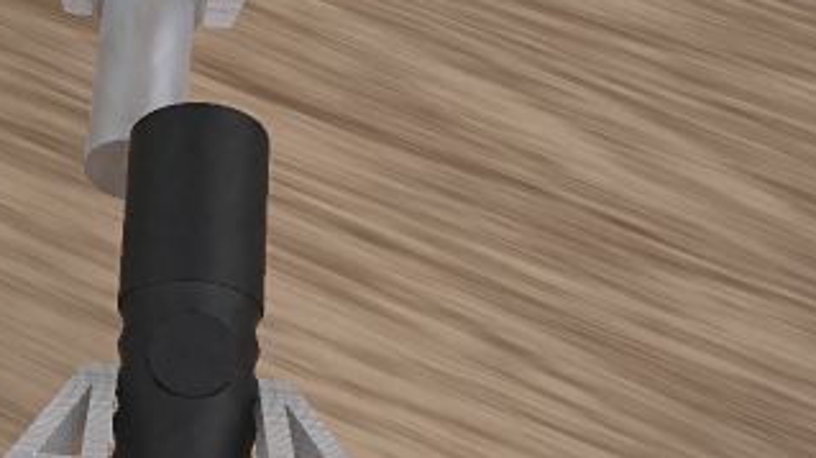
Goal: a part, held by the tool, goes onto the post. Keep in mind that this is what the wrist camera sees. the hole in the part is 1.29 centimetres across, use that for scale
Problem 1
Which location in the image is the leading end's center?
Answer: (199, 139)

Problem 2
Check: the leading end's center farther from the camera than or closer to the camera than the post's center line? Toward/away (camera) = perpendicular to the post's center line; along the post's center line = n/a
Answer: Closer

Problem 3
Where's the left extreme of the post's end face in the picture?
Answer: (83, 166)

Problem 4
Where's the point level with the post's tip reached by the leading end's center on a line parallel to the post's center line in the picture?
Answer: (200, 128)

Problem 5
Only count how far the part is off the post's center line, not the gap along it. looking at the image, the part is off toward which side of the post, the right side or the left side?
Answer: the right side

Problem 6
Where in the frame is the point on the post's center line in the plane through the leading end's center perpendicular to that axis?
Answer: (131, 181)

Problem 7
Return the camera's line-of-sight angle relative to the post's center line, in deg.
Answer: 53

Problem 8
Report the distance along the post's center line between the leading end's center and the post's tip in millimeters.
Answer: 1.6 mm

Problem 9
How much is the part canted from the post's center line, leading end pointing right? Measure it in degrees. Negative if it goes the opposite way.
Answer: -1

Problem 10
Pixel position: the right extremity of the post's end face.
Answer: (181, 175)

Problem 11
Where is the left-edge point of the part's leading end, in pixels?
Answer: (129, 135)

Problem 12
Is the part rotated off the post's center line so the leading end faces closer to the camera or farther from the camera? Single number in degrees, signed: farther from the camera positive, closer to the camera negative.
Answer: -8

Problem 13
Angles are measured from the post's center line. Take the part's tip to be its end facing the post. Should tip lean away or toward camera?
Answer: away

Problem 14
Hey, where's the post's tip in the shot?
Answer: (132, 170)
